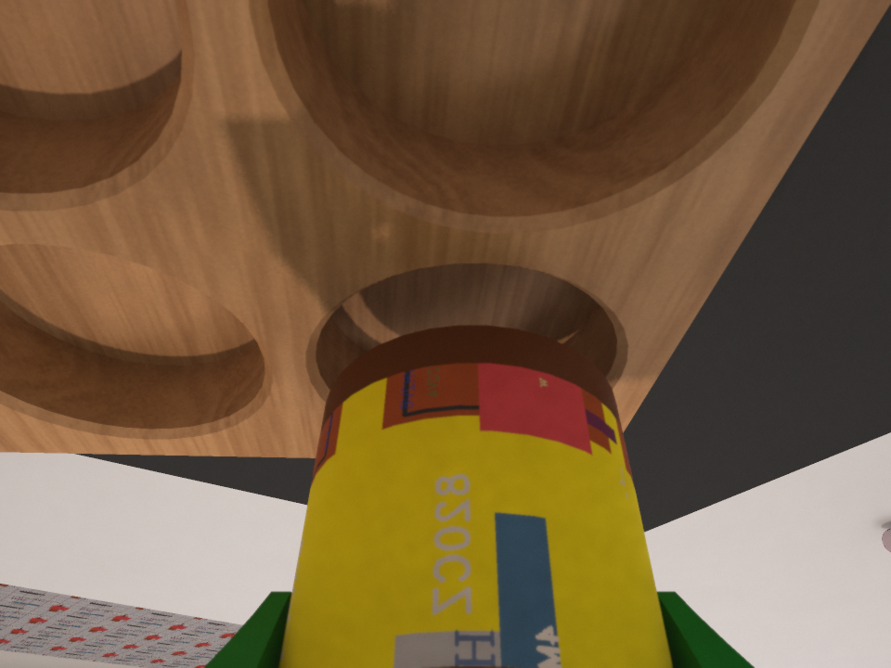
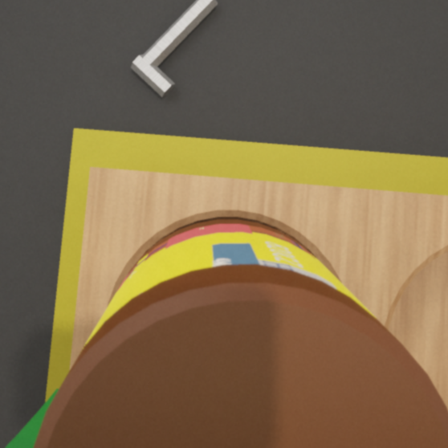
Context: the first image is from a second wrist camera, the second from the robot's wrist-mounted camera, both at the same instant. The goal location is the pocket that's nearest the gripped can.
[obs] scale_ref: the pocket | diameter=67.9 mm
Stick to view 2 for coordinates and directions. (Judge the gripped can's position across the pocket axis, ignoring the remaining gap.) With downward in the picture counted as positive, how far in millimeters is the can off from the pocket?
-2.4 mm
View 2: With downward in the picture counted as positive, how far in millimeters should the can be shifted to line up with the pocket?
+2.4 mm
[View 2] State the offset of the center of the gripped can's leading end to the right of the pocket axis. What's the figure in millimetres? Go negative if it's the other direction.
-0.4
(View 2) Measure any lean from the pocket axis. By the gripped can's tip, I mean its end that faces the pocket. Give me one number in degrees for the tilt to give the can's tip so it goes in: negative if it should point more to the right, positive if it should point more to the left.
-2°
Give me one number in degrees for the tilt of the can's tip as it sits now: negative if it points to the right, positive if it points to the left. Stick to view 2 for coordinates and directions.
+2°
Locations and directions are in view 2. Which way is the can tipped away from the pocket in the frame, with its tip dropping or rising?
rising
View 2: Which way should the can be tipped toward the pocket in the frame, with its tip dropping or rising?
dropping
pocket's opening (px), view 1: [466, 372]
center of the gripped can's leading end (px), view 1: [469, 418]
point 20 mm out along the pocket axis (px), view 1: [470, 452]
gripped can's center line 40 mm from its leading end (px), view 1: [472, 601]
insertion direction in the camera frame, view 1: [-0.02, -0.80, 0.60]
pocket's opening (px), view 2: [228, 335]
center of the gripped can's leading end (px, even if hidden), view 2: [227, 334]
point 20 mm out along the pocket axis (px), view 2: [229, 352]
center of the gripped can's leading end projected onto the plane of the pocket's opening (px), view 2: [227, 327]
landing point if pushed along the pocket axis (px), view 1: [467, 377]
